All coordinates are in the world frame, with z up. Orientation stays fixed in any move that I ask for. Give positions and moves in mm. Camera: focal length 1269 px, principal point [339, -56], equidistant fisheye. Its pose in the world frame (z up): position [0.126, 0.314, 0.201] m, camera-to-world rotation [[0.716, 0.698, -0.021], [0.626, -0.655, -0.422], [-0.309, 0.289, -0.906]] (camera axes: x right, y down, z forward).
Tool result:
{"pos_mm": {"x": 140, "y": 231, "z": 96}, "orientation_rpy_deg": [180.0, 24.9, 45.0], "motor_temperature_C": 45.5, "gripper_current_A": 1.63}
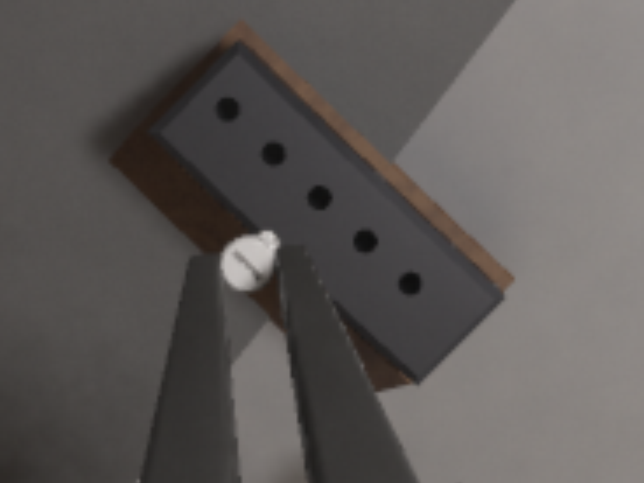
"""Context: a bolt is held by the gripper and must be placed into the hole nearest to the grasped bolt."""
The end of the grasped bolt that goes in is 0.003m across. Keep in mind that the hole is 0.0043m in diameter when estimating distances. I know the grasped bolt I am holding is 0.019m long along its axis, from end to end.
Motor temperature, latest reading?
45.5 C
